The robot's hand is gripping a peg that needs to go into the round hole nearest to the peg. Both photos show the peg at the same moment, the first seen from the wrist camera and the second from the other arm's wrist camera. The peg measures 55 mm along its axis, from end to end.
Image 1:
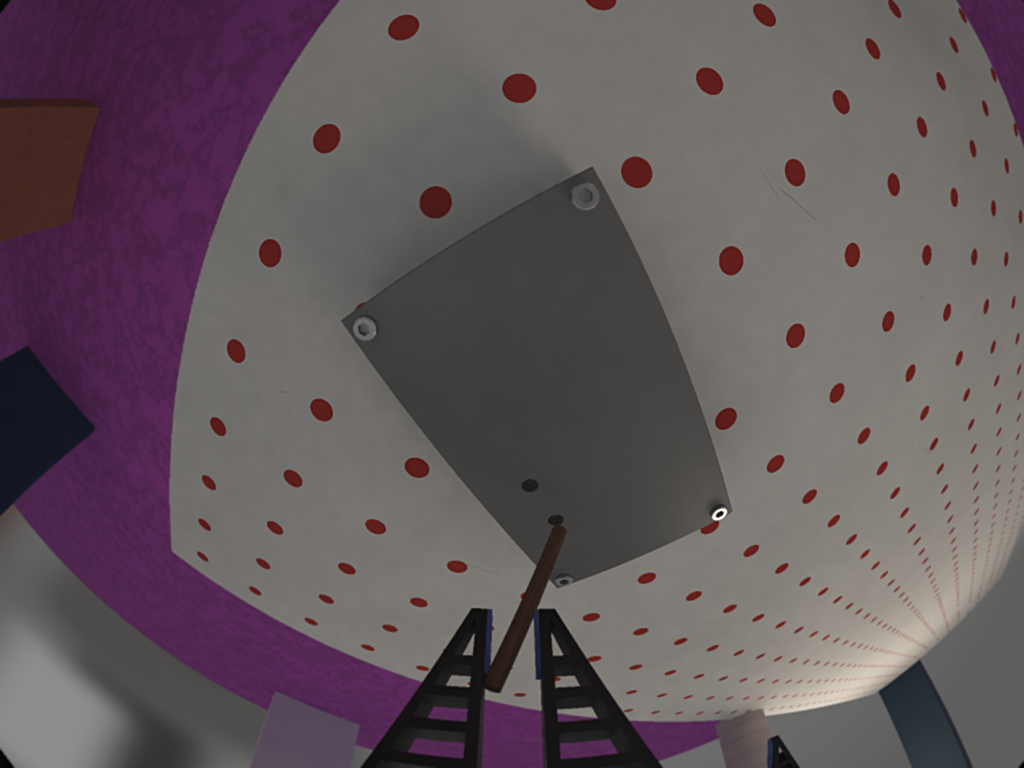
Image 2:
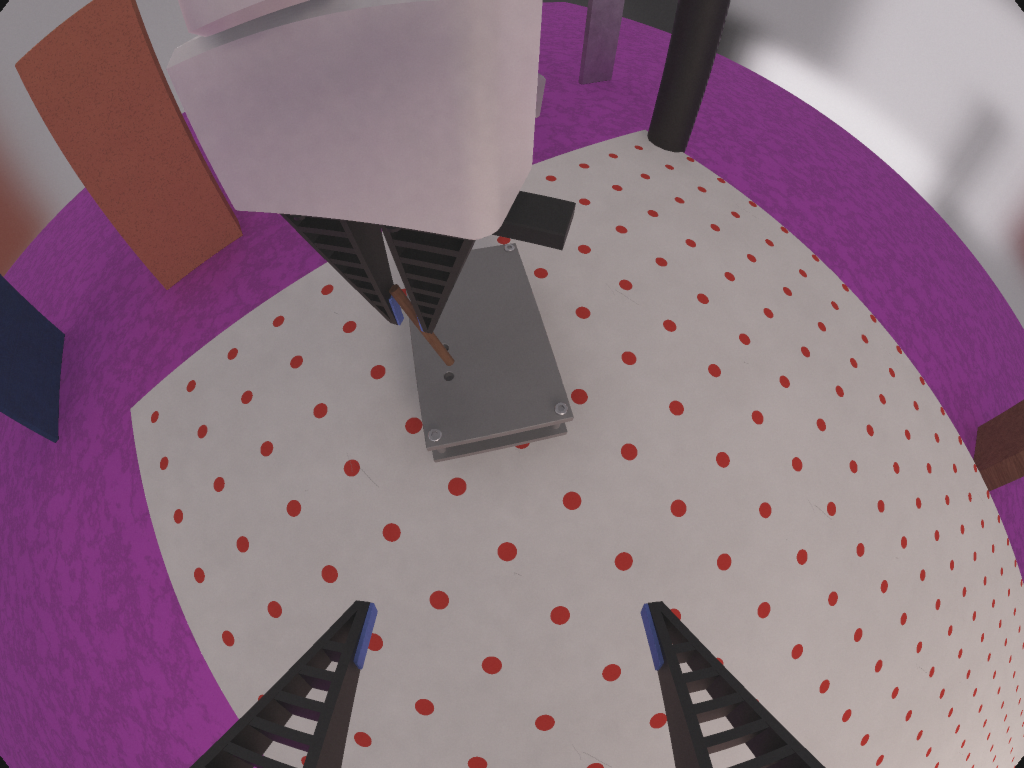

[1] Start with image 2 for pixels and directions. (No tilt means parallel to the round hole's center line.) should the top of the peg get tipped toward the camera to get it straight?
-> yes

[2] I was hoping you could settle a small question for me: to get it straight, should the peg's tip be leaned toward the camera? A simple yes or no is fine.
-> No

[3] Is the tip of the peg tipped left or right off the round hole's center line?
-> Right

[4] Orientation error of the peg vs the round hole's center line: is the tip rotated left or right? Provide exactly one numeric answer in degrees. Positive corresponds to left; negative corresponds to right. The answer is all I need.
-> -17

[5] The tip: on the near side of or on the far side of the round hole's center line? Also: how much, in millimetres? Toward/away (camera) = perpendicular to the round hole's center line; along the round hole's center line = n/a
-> Far side, 3.1 mm
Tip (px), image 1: [559, 530]
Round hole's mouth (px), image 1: [555, 520]
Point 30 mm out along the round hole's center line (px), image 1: [563, 593]
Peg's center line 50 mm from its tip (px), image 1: [499, 670]
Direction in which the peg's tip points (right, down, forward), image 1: [0.34, -0.39, 0.85]
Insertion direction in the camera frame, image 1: [0.00, -0.42, 0.91]
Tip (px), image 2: [450, 362]
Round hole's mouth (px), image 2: [448, 376]
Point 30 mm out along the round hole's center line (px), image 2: [440, 345]
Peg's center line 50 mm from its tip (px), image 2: [399, 296]
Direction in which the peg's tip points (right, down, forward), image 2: [0.31, 0.51, 0.80]
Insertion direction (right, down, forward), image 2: [-0.02, 0.44, 0.90]
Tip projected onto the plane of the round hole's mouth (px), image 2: [452, 370]
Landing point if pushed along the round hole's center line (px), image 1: [557, 512]

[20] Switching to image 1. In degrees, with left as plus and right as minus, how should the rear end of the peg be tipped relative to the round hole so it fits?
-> -20°

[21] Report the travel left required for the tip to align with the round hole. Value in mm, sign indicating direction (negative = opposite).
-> 0.9

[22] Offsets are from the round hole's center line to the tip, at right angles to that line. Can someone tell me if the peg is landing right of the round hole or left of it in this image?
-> It's landing right of it.

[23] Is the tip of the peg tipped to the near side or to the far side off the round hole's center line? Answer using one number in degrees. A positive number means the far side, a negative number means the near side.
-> 3

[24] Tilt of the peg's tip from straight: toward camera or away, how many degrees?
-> Away, 3°
